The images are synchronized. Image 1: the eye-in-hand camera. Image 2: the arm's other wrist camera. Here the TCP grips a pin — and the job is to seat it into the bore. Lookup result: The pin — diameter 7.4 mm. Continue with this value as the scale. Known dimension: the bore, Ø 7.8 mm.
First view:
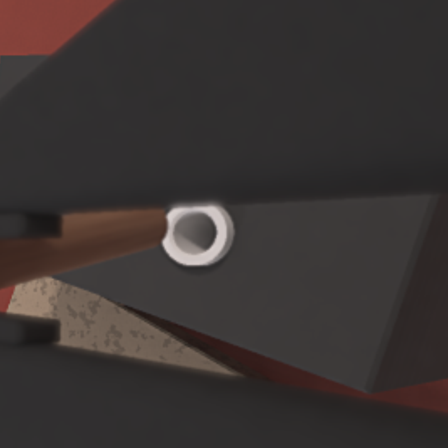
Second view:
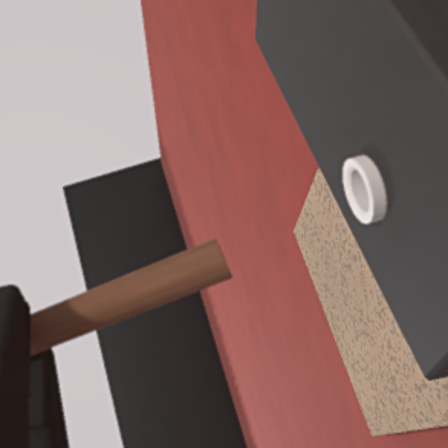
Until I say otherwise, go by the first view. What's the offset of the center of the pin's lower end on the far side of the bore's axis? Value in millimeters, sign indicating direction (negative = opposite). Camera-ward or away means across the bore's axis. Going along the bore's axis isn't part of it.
-7.4
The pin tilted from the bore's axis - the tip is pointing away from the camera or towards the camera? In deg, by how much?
1.5° away
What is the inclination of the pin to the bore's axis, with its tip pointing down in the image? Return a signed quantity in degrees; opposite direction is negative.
-10.5
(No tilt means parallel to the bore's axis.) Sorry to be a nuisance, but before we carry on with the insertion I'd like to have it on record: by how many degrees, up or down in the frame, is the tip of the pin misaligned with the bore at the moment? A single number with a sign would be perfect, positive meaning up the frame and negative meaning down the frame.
+10.5°
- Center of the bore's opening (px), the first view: (192, 232)
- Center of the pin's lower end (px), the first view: (144, 224)
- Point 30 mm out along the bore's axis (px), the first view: (79, 227)
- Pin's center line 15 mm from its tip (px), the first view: (78, 239)
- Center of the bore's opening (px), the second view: (357, 191)
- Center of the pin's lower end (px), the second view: (224, 257)
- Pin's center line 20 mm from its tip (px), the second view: (117, 300)
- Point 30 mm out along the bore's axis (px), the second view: (185, 237)
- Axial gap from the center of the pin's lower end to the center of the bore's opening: 25.0 mm
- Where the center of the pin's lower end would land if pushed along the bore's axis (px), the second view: (377, 218)
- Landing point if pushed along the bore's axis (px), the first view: (237, 229)
